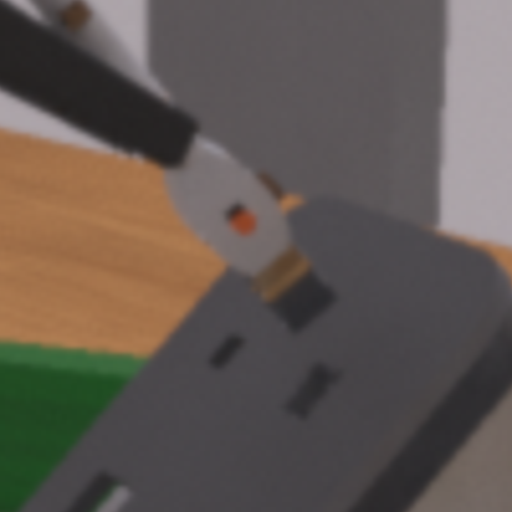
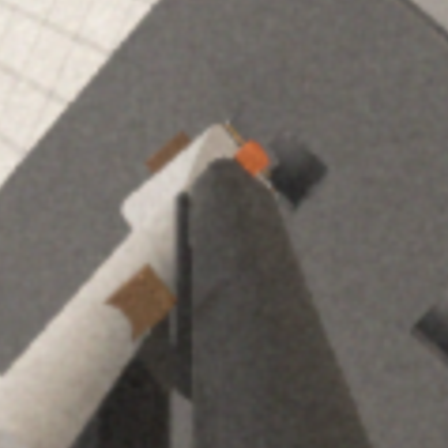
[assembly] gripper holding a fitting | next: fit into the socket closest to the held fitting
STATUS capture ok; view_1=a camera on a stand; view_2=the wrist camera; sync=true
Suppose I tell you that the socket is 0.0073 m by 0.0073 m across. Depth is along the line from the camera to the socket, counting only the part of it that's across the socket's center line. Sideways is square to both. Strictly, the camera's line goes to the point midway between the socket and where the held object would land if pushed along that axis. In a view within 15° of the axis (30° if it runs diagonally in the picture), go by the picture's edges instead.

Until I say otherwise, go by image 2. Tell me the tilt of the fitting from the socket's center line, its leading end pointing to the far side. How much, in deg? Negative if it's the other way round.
3
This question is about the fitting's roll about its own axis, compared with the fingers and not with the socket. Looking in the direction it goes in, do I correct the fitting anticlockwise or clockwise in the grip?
anticlockwise
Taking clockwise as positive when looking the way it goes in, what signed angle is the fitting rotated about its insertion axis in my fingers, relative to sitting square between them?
8°
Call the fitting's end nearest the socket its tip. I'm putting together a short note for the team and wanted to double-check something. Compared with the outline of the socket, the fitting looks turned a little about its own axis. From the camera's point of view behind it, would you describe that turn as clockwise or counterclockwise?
Clockwise
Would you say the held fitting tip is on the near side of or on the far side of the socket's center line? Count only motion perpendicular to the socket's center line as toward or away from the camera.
Near side
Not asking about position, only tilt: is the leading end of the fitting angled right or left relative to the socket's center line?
Right
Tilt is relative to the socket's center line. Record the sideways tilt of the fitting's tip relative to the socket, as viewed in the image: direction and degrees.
Right, 7°
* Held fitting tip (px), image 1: (309, 310)
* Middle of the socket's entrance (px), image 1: (310, 390)
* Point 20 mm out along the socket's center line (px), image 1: (202, 288)
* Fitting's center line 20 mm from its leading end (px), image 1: (213, 191)
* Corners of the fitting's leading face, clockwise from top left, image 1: (279, 321), (322, 285), (339, 298), (295, 336)
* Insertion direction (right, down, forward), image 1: [0.69, 0.62, 0.38]
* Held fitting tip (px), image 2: (237, 154)
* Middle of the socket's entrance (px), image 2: (288, 173)
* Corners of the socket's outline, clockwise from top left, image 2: (284, 131), (331, 172), (292, 214), (246, 174)
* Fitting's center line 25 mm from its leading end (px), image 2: (179, 227)
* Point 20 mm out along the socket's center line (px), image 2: (273, 245)
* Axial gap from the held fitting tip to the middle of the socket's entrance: 7 mm
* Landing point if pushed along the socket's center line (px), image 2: (245, 133)
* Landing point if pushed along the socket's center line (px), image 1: (347, 347)
